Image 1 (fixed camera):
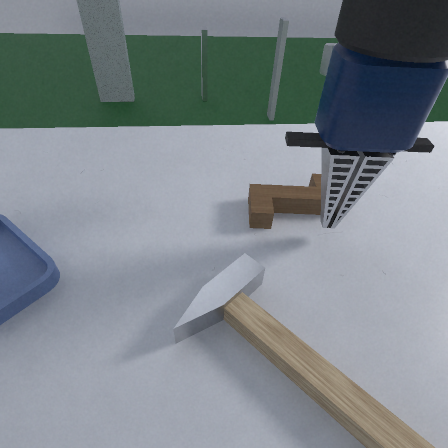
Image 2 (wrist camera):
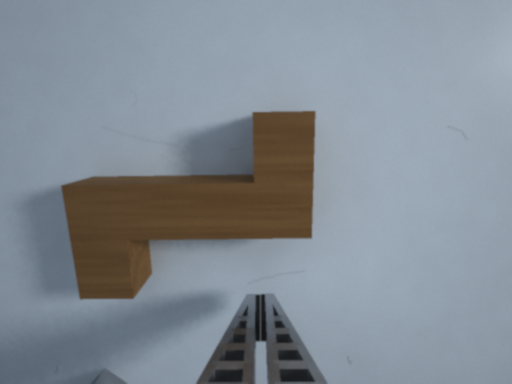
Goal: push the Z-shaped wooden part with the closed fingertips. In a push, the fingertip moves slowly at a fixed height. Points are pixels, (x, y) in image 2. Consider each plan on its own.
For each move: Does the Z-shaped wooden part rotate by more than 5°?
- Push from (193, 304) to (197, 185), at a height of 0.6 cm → No.
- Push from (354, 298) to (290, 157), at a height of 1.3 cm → Yes.
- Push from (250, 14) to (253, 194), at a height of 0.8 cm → Yes.
